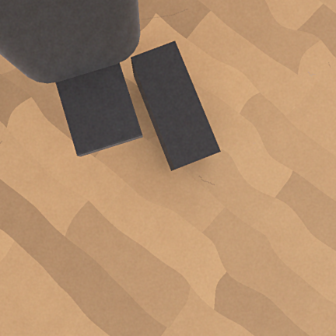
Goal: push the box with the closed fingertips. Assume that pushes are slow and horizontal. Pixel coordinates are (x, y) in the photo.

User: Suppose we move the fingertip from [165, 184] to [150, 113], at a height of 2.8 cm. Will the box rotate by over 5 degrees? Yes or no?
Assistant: No
